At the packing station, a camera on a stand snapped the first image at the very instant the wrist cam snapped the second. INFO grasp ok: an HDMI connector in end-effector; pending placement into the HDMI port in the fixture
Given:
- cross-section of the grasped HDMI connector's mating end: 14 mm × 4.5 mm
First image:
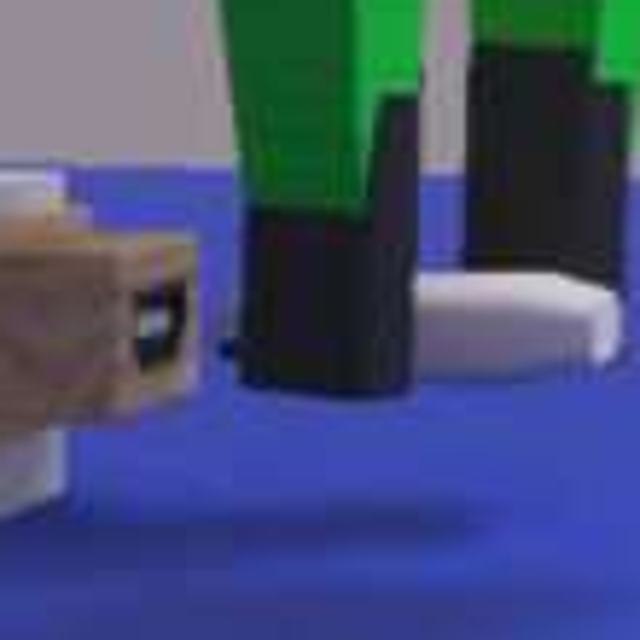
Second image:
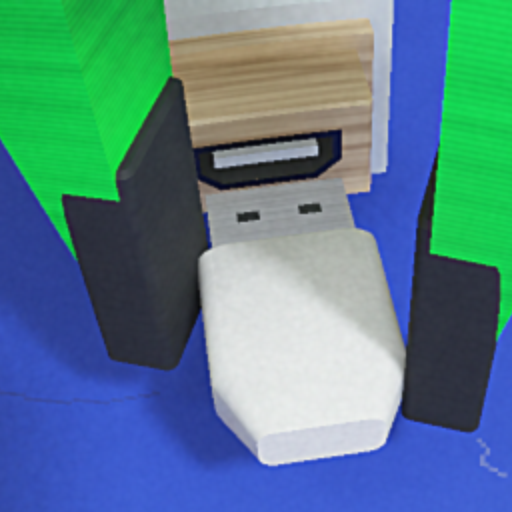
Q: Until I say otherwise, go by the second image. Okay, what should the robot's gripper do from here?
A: It's lined up and straight, so slide it straight in.
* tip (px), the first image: (235, 326)
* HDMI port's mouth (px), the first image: (160, 325)
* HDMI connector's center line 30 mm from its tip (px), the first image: (599, 329)
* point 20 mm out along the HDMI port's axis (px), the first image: (400, 327)
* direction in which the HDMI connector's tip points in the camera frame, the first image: [-0.99, 0.02, 0.15]
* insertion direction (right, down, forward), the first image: [-0.99, 0.02, 0.15]
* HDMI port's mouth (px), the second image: (267, 161)
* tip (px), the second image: (274, 200)
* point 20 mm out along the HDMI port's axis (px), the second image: (294, 296)
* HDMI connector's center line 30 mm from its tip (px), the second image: (321, 436)
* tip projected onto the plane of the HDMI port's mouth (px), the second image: (266, 161)
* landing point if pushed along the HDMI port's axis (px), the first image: (159, 325)
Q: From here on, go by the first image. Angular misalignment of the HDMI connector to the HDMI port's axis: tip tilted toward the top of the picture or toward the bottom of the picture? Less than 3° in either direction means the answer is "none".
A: none
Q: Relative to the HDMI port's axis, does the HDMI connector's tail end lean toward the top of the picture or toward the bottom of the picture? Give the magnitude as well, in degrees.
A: 0°
